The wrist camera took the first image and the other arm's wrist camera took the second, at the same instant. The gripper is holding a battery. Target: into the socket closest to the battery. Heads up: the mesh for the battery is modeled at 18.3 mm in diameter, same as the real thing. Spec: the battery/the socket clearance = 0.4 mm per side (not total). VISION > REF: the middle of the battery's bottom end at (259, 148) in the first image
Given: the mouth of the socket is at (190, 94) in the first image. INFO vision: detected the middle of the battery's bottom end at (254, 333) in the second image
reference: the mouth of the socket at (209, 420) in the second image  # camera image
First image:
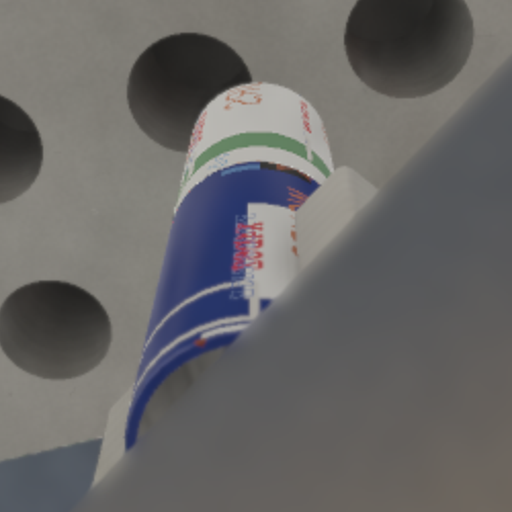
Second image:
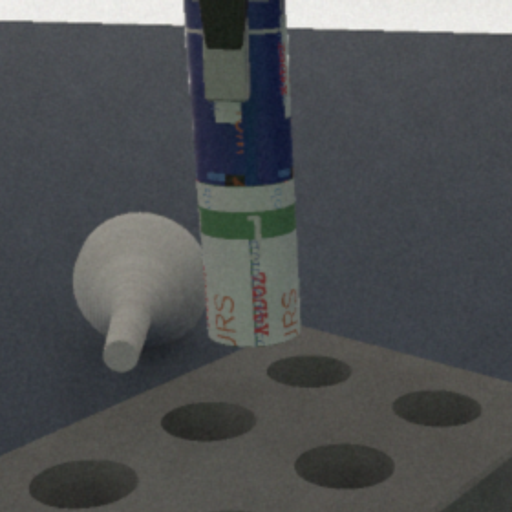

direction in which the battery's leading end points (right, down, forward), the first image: [0.00, -0.30, 0.96]
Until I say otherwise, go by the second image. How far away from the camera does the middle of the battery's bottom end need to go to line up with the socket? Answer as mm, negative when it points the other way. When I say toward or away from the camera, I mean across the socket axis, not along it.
-4.2
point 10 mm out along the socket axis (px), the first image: (185, 117)
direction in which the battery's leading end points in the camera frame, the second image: [0.00, 0.92, 0.40]
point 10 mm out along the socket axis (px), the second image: (207, 375)
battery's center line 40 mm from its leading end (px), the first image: (257, 284)
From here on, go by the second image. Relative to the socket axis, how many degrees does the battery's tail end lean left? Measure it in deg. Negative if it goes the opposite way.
+2
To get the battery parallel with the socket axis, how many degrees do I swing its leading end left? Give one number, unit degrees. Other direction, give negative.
+2
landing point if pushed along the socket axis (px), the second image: (256, 411)
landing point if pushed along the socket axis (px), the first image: (259, 106)
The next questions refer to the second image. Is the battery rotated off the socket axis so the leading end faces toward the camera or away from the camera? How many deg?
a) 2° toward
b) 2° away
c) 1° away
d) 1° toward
a
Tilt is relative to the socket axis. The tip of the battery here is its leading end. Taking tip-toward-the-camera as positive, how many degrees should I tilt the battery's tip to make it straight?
-2 degrees
